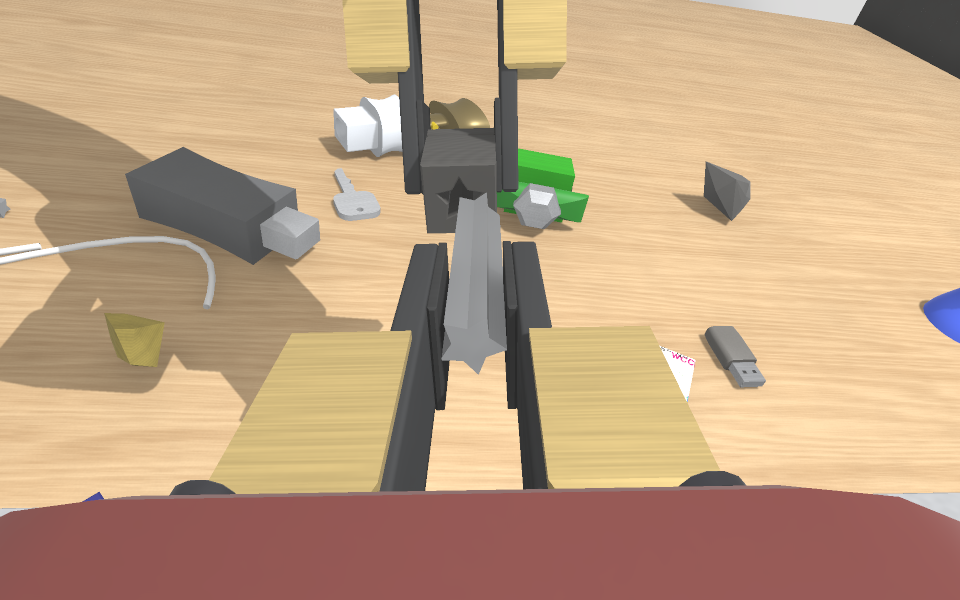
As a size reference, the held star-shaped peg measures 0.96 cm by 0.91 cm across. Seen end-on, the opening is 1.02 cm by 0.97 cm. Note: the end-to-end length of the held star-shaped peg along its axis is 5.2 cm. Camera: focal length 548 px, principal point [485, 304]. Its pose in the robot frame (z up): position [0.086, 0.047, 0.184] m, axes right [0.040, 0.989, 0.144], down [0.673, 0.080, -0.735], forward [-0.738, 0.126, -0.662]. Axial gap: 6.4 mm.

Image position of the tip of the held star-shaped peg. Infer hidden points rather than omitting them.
[476, 212]

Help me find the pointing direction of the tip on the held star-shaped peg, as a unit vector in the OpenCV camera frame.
[0.00, -0.50, 0.87]

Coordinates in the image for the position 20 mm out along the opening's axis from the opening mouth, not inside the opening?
[457, 245]

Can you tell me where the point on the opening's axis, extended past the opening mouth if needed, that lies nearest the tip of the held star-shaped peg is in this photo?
[459, 213]

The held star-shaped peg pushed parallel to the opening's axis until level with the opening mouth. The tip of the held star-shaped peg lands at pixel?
[477, 199]

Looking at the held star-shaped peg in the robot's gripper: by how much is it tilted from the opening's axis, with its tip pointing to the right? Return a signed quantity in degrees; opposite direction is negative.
1

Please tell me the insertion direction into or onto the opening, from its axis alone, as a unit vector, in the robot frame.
[-0.99, 0.05, -0.09]

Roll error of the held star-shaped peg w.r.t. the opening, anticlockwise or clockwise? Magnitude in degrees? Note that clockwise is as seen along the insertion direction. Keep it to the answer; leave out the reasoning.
clockwise, 27°

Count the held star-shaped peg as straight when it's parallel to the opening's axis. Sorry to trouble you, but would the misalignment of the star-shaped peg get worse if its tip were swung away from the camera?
Yes

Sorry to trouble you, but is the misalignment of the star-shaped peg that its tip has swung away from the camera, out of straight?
Yes

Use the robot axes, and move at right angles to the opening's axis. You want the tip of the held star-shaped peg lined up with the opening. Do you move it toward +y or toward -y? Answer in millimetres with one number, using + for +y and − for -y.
-4

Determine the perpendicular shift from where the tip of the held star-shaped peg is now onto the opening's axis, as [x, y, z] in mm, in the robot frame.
[-0.1, -3.8, -0.8]

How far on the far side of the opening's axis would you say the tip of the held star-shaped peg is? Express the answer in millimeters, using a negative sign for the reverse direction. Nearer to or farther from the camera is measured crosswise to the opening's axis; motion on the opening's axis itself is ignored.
0

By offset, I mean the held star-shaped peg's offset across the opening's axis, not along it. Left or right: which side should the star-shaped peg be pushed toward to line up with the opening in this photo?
left

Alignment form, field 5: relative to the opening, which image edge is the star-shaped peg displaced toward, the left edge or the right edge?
Right edge

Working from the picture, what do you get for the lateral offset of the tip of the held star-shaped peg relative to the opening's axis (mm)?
4 mm
